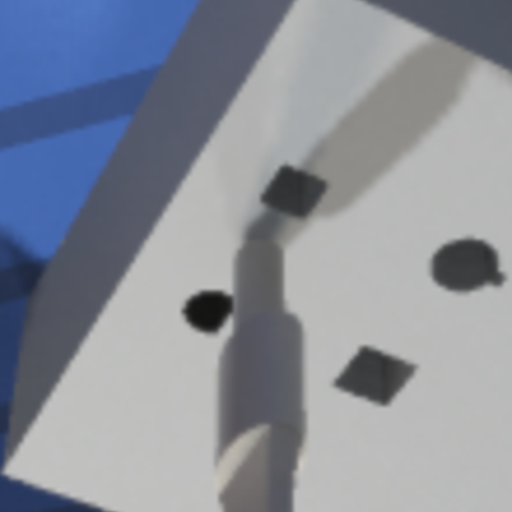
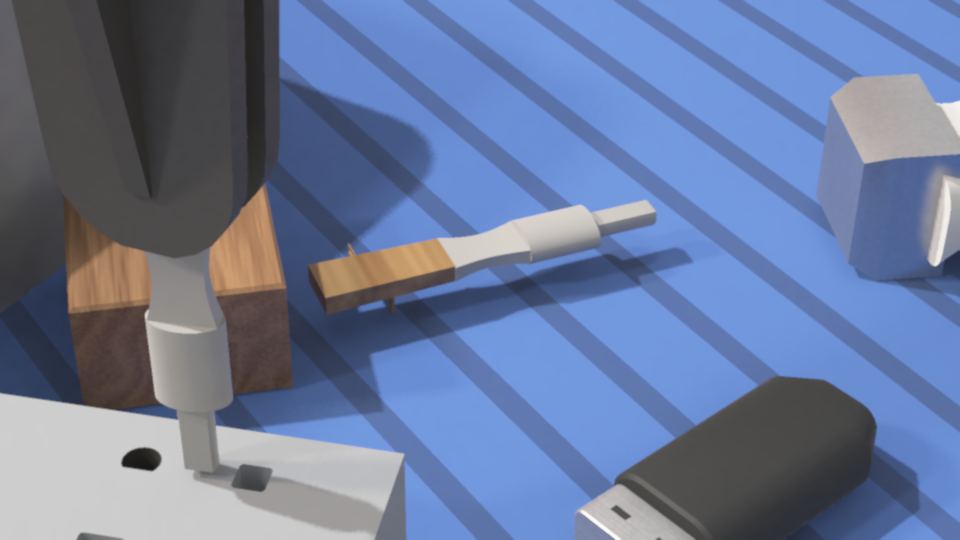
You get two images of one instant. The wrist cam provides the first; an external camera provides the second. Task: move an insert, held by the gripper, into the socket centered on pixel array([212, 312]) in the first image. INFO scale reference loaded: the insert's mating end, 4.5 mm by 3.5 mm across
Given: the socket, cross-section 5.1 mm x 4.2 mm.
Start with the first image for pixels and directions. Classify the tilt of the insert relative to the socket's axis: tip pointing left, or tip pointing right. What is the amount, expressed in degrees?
0°
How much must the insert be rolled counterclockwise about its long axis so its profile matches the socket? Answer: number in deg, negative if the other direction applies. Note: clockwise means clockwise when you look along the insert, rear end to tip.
-2
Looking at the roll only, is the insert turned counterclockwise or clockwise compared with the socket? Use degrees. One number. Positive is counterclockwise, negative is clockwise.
2
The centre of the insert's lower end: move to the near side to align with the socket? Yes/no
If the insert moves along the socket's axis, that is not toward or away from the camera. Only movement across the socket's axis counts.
No
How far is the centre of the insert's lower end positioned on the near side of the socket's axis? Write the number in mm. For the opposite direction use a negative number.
7
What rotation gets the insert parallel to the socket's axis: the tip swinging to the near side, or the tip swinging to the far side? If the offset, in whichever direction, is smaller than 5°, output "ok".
ok
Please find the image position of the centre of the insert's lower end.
[260, 259]
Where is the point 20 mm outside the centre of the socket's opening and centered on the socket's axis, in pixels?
[206, 479]
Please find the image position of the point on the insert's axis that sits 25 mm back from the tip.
[260, 477]
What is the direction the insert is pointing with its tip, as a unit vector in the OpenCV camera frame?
[0.01, -0.75, 0.67]
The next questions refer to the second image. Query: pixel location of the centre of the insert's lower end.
[201, 464]
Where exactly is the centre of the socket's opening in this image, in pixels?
[141, 460]
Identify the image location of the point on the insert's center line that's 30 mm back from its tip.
[180, 275]
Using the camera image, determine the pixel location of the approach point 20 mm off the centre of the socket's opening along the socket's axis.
[124, 339]
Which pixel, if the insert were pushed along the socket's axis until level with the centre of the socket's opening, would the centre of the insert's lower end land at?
[202, 472]
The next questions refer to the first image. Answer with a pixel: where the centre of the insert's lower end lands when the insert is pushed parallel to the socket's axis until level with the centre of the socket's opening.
[260, 248]
